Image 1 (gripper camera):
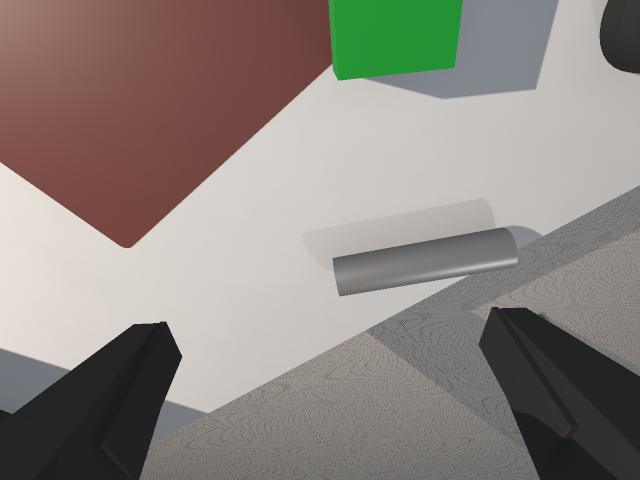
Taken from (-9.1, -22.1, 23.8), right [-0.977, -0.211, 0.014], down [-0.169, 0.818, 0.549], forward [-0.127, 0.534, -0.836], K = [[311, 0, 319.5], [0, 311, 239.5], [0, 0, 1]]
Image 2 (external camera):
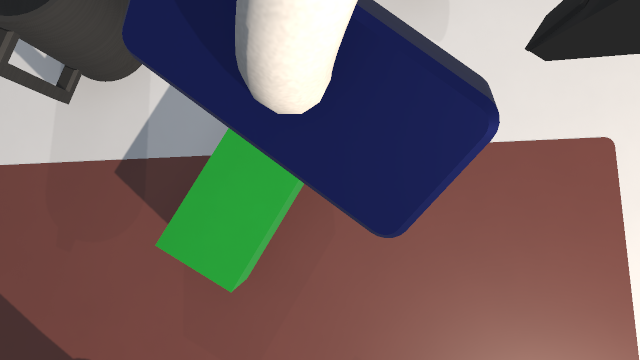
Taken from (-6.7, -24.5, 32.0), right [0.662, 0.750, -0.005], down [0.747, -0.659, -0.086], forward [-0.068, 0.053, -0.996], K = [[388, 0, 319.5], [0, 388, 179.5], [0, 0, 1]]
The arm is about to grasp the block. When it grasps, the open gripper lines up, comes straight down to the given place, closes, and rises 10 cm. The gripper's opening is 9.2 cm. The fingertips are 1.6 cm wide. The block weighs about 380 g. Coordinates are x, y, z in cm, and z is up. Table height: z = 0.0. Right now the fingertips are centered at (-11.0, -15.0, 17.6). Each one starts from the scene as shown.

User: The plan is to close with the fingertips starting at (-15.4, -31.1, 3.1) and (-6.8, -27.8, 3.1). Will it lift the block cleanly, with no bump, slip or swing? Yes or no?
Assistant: Yes

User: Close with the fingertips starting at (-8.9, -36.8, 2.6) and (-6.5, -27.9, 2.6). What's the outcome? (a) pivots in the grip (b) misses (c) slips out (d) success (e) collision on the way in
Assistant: c

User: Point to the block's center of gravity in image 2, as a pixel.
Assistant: (250, 190)

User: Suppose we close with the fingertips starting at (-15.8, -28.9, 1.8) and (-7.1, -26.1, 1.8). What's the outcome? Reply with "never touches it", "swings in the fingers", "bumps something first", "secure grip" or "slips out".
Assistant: secure grip

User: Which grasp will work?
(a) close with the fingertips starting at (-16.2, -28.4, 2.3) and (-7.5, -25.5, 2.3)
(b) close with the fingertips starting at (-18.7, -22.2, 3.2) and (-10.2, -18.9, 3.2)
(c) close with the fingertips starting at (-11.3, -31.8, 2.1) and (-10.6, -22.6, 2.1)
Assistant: (a)

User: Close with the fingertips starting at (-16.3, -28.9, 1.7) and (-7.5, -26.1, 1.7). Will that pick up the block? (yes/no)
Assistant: yes

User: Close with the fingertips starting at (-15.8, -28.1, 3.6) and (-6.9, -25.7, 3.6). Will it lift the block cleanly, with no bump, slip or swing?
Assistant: Yes

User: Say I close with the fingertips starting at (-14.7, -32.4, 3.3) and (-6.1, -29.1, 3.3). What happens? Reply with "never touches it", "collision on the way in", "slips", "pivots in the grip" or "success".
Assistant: success
